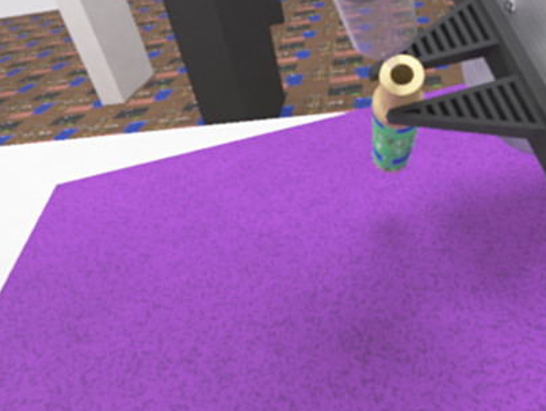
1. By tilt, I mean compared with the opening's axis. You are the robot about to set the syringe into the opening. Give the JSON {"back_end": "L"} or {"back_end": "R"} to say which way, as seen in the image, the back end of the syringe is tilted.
{"back_end": "L"}

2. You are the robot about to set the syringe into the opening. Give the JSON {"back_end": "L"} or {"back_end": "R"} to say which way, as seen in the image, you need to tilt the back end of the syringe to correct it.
{"back_end": "R"}

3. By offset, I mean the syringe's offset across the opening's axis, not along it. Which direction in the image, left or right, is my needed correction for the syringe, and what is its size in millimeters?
Right, 3.3 mm

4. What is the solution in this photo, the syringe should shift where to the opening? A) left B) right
B

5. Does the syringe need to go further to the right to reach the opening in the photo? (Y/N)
Y
